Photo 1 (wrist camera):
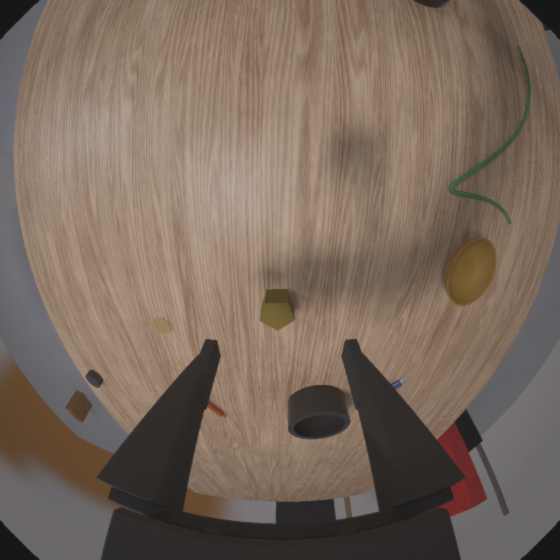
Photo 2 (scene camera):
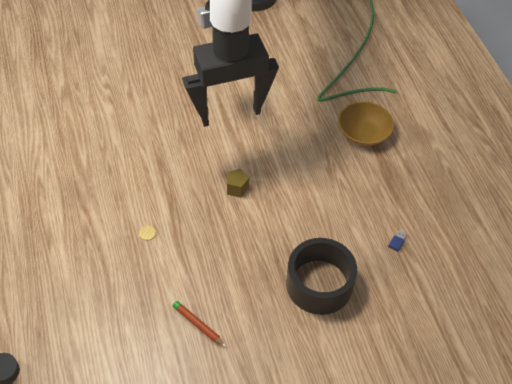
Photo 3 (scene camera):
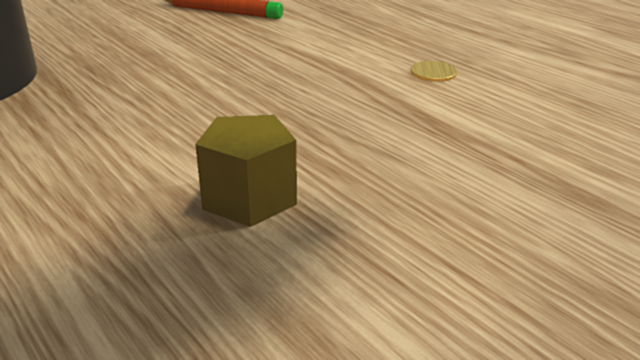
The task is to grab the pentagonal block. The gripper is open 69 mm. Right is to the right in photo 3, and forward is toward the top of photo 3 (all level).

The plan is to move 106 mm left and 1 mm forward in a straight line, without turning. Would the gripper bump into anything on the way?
No
